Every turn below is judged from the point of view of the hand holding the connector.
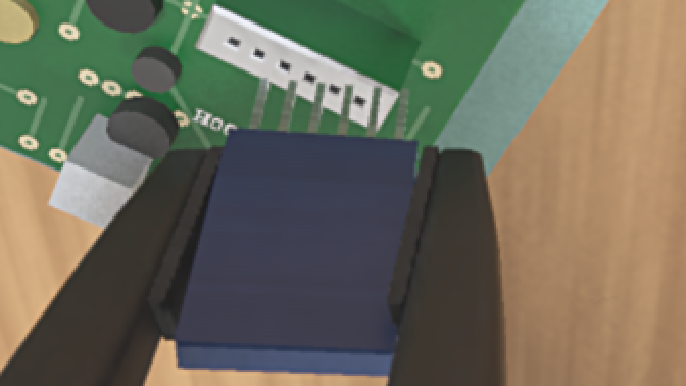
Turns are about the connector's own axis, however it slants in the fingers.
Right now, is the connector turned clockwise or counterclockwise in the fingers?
Clockwise
